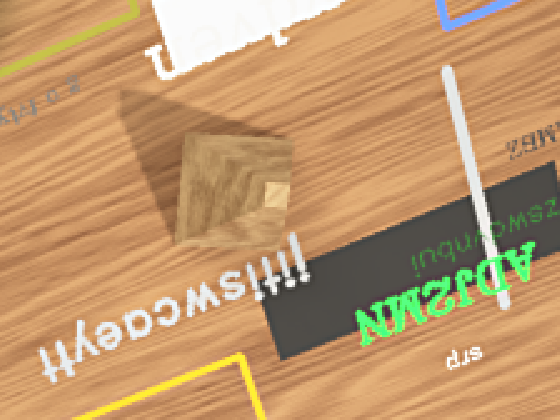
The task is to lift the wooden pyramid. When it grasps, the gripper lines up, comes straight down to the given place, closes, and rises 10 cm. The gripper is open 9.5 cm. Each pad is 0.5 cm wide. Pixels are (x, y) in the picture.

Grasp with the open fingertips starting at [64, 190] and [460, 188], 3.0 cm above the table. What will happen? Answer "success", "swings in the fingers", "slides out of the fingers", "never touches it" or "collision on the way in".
success
